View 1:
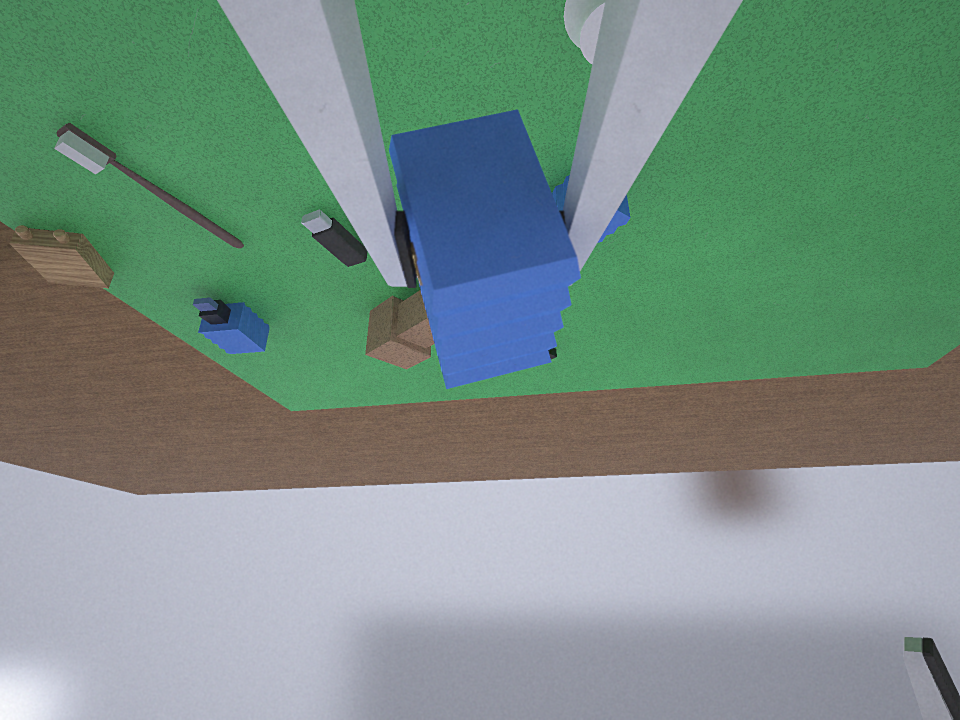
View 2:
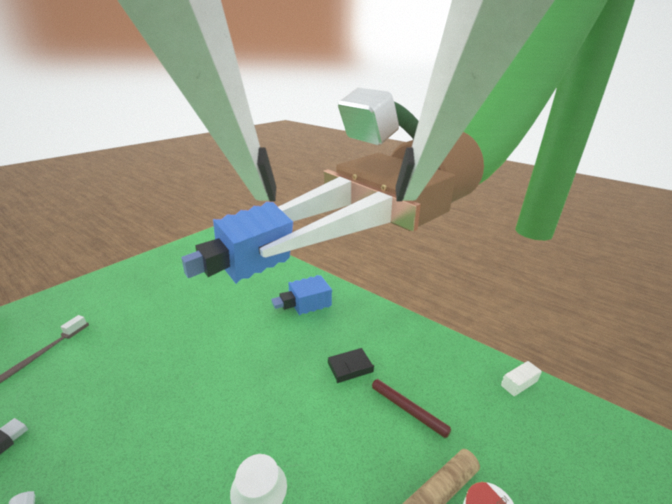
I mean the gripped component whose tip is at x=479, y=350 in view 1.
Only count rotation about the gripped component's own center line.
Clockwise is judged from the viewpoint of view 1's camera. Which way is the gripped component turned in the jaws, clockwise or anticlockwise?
Anticlockwise
